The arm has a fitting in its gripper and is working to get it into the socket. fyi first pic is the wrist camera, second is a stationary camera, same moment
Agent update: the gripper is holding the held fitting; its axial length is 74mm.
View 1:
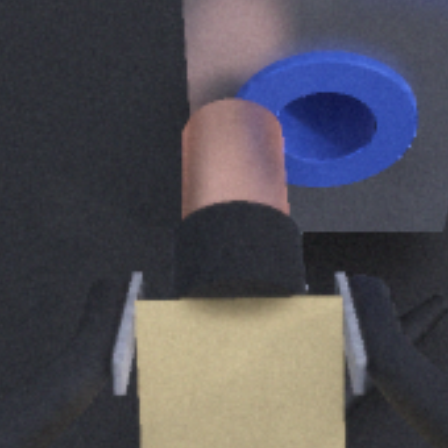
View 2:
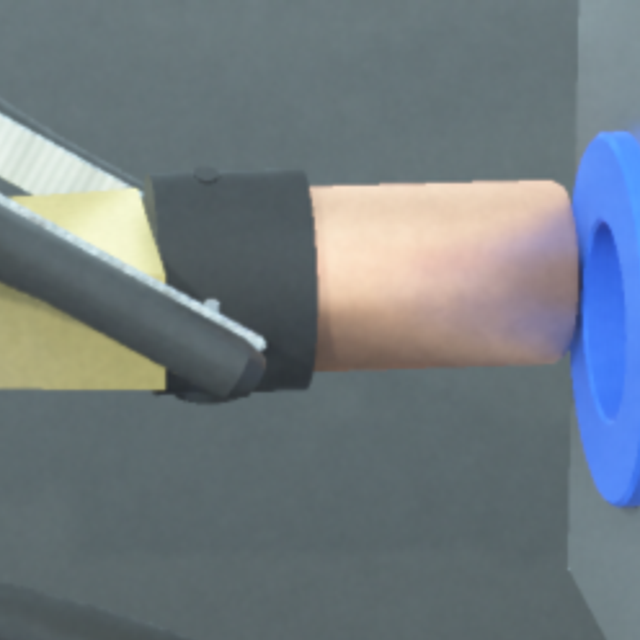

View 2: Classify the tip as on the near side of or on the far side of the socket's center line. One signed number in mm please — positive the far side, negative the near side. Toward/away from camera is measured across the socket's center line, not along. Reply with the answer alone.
+13.8
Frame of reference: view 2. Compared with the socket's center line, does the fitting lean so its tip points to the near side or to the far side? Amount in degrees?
2 degrees to the far side
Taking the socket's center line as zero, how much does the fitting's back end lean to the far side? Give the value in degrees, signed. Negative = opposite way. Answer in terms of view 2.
-2
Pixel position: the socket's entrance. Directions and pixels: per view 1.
[324, 128]
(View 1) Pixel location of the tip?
[232, 132]
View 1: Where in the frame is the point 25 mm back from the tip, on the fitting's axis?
[236, 259]
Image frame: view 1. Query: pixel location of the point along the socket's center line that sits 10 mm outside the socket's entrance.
[328, 177]
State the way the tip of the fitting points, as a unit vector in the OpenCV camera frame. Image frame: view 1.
[-0.01, -0.81, 0.58]
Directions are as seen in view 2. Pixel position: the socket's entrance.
[603, 322]
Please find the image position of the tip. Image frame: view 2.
[558, 272]
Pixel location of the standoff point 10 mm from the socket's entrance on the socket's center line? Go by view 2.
[480, 329]
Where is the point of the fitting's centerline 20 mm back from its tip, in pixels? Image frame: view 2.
[326, 279]
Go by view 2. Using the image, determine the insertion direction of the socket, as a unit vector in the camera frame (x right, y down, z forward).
[1.00, -0.07, 0.04]
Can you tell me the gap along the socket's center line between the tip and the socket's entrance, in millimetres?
0.8
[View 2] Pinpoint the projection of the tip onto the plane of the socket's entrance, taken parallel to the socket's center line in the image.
[567, 271]
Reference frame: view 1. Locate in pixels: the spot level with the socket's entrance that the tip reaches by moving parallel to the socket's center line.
[232, 129]
